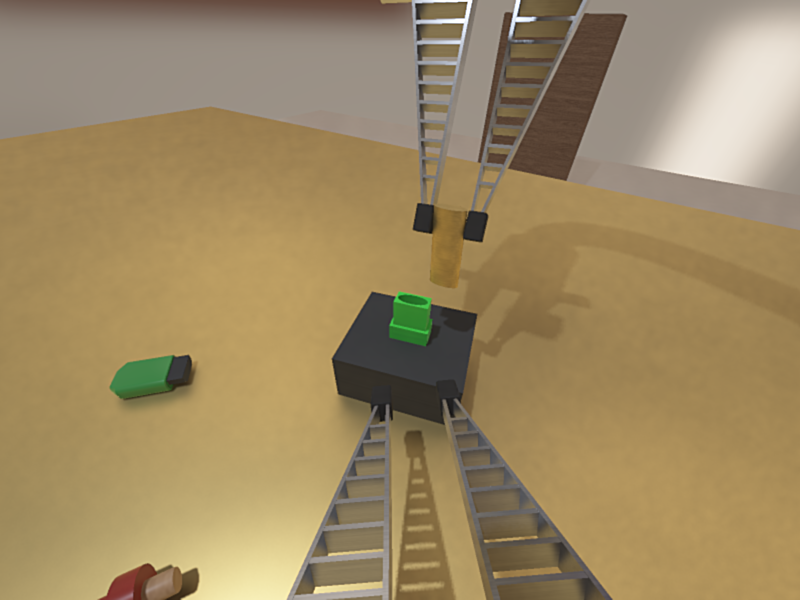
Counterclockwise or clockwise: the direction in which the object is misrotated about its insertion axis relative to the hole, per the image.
clockwise
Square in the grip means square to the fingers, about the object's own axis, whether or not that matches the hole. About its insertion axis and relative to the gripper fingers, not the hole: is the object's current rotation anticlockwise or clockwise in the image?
clockwise
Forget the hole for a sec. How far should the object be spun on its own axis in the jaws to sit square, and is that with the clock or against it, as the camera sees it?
9 degrees against the clock
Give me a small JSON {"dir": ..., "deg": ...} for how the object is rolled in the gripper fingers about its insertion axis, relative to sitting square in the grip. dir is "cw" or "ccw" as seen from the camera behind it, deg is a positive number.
{"dir": "cw", "deg": 9}
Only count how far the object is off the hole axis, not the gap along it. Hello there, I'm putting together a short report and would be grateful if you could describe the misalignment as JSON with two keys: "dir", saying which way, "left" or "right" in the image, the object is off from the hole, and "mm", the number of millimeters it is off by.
{"dir": "right", "mm": 18}
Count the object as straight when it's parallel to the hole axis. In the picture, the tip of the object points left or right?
right
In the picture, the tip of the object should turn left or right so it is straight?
left
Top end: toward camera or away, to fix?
toward
